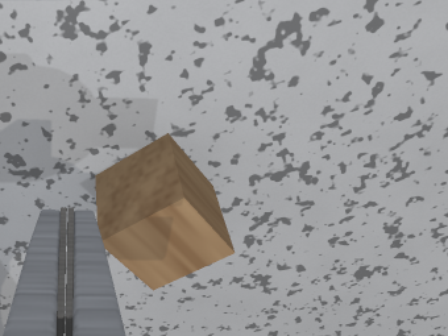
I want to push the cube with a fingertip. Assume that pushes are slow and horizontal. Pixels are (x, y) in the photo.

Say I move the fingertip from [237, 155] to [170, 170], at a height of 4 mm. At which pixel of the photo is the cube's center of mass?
[160, 211]

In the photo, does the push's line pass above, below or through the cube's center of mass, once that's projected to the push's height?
Above it

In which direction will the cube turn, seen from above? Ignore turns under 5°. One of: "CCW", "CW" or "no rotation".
CCW
